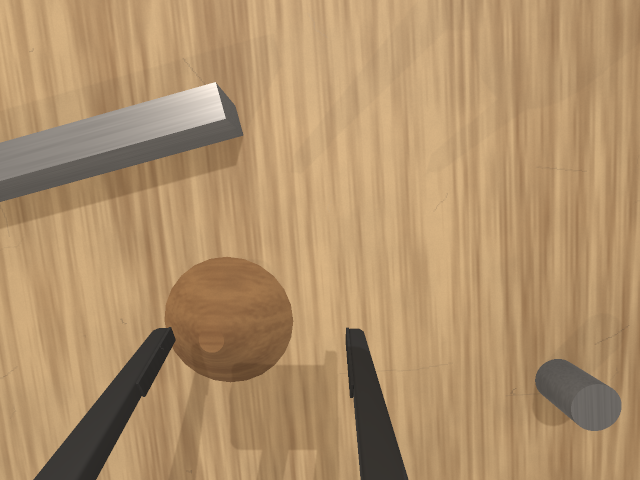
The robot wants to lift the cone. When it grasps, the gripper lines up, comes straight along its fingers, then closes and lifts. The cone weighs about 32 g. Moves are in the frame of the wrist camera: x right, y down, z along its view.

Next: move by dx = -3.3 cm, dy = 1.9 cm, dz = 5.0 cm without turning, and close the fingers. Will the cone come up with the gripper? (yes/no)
no

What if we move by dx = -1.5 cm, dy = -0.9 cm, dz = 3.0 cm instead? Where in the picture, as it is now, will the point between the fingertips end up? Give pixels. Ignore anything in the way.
(240, 295)

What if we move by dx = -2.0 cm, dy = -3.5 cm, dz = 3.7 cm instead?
(235, 242)
